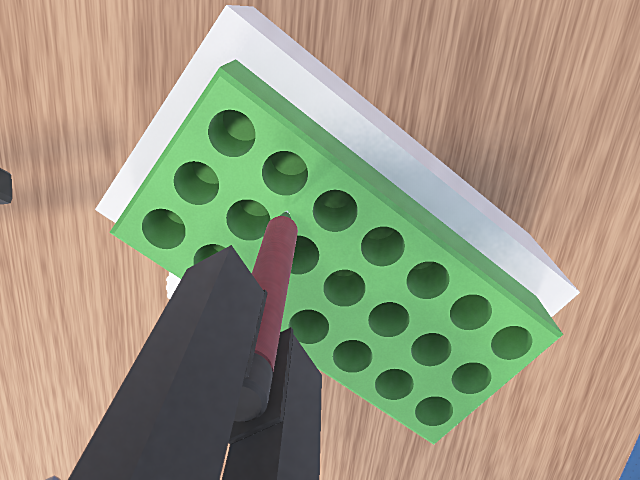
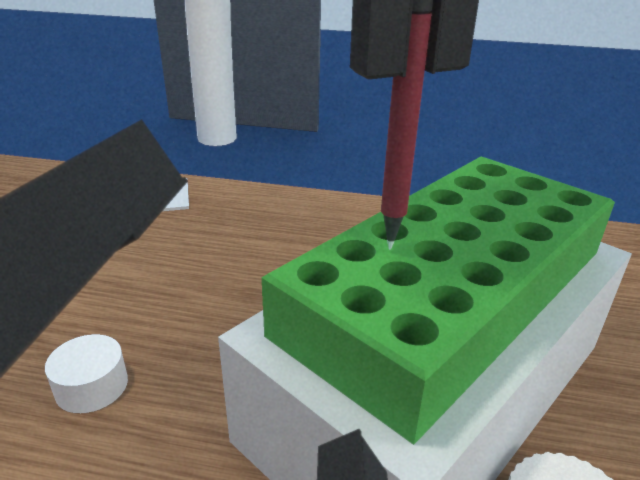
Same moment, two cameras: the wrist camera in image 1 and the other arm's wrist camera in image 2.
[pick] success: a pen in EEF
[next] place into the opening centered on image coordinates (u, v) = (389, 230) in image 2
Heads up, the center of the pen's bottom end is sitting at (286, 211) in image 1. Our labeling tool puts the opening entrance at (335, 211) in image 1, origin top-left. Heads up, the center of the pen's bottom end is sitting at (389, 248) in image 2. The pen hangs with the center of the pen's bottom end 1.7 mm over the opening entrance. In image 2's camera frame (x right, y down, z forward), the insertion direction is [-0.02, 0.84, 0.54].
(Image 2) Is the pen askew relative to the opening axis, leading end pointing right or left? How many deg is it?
0°
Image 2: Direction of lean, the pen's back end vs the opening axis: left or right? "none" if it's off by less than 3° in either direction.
none
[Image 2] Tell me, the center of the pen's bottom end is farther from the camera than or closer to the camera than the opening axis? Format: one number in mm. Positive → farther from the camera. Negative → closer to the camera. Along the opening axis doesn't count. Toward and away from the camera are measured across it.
-17.4
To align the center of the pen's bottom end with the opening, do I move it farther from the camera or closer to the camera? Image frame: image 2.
farther
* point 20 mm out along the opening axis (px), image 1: (335, 232)
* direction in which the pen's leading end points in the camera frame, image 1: [0.03, -0.40, 0.92]
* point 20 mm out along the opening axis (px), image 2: (393, 189)
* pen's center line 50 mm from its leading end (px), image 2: (402, 132)
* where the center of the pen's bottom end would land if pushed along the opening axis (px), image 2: (389, 252)
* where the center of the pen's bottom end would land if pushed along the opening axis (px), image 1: (287, 210)
